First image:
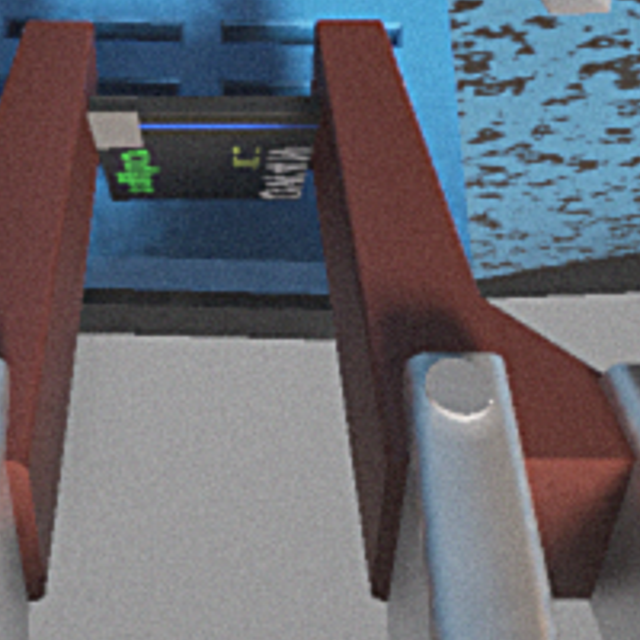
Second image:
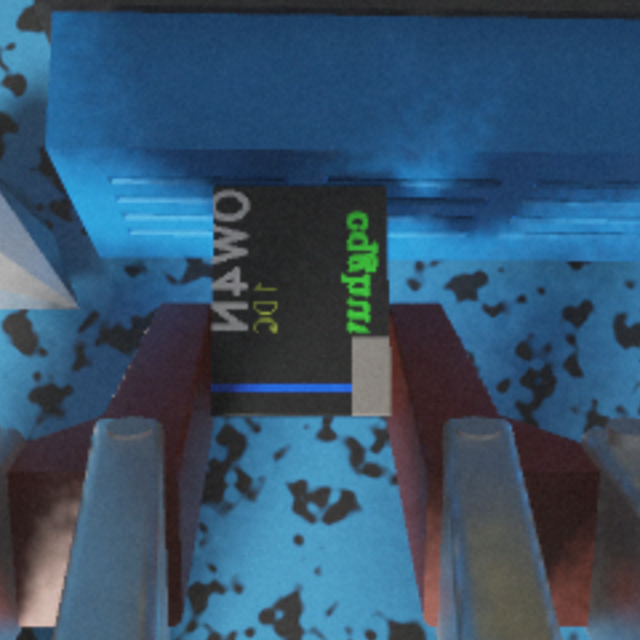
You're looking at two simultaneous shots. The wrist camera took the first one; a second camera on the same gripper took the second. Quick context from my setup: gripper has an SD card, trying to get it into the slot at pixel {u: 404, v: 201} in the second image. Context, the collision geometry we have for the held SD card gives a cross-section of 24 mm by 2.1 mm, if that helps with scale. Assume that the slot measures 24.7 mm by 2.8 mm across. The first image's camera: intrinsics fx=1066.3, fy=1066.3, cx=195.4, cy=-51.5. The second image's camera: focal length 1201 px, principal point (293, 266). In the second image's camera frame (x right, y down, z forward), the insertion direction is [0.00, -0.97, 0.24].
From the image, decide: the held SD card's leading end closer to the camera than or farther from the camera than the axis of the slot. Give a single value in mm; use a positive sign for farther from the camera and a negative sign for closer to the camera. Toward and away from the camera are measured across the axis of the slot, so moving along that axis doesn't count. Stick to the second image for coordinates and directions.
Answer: -16
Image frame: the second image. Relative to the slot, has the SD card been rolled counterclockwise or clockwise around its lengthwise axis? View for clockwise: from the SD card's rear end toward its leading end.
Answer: counterclockwise
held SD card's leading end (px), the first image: (205, 192)
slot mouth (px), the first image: (88, 89)
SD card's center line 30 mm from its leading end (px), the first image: (204, 111)
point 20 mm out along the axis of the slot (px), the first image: (72, 29)
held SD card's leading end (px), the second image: (300, 187)
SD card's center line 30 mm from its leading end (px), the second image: (300, 401)
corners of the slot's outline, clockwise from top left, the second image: (324, 198), (487, 199), (483, 204), (323, 203)
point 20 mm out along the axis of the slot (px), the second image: (407, 330)
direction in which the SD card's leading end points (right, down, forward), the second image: [0.00, -0.97, 0.24]
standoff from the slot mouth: 3 mm
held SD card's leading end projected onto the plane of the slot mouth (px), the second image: (300, 169)
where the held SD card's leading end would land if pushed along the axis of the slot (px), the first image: (205, 198)
